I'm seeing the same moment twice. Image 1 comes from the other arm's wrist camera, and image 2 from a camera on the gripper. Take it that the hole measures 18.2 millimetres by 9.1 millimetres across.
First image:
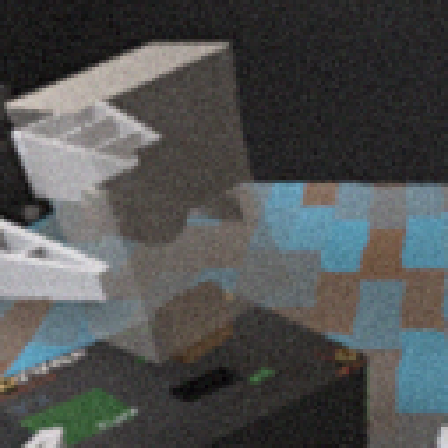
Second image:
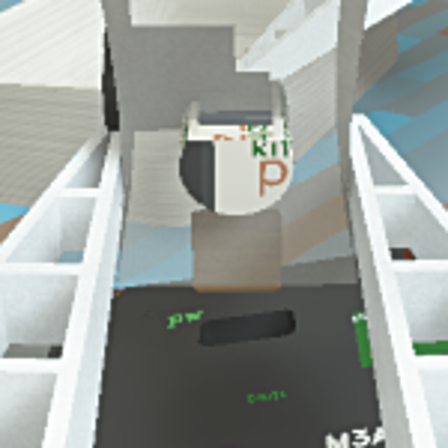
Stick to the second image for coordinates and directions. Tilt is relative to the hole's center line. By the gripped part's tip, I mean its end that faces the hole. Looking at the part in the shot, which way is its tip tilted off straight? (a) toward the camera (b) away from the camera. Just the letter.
b
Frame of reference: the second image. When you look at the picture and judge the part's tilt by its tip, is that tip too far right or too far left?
The tip is too far left.
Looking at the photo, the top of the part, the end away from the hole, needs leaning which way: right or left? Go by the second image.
left
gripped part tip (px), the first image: (202, 346)
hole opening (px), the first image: (205, 384)
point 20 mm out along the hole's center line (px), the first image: (199, 311)
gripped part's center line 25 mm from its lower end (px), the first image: (173, 254)
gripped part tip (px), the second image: (237, 280)
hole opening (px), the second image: (247, 327)
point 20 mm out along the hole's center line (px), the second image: (228, 237)
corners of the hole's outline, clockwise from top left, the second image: (200, 321), (293, 308), (296, 334), (198, 347)
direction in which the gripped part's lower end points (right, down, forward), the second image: [0.00, 0.91, 0.42]
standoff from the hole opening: 10.7 mm
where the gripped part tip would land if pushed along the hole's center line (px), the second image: (246, 327)
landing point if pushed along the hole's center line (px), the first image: (206, 384)
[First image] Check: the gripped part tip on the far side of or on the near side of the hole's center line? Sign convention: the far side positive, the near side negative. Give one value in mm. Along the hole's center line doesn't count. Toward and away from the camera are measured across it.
0.0
